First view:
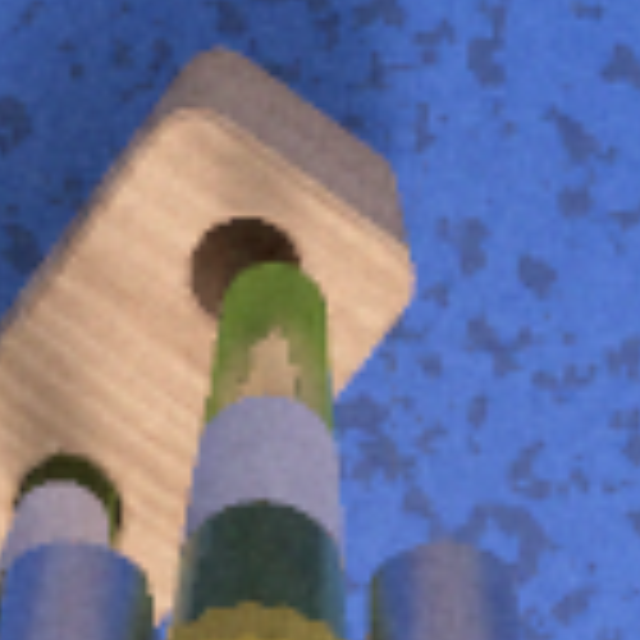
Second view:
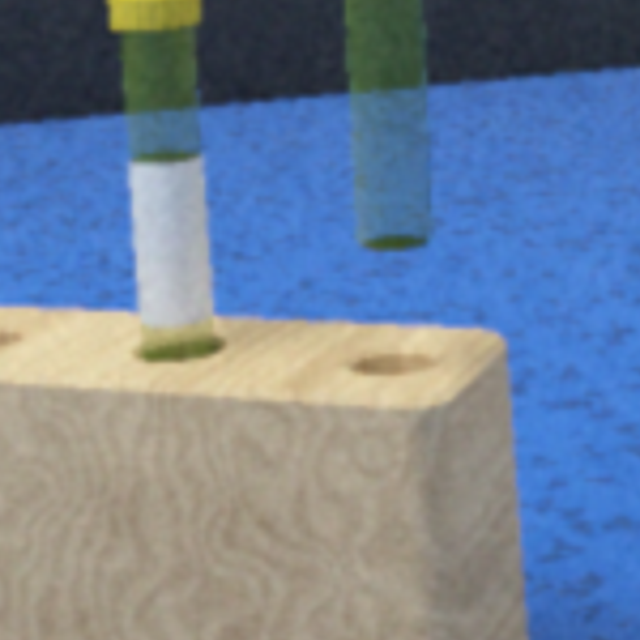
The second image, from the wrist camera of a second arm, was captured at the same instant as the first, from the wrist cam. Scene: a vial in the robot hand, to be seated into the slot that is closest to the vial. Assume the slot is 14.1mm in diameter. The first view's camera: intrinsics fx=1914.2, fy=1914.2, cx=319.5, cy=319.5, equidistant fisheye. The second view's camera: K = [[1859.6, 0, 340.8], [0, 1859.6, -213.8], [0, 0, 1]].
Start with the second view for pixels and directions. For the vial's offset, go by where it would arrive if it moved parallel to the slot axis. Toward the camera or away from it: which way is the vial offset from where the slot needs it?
Toward
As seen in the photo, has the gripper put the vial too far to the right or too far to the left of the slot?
It has put it too far to the right.
